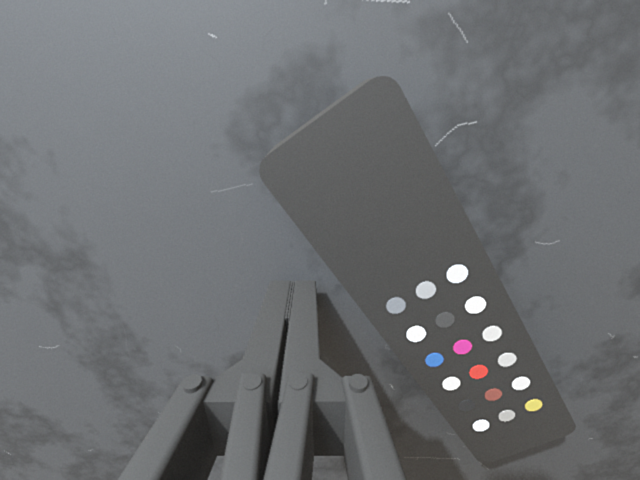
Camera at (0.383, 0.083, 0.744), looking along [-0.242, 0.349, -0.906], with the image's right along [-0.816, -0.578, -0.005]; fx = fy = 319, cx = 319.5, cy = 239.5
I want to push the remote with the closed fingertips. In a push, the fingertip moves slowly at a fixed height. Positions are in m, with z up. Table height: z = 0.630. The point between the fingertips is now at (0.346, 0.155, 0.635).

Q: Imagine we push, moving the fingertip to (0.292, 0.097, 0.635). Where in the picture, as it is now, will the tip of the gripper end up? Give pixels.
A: (489, 268)

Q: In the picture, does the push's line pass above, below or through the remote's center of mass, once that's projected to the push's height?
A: Above it

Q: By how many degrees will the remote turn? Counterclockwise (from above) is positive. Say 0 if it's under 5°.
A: -34
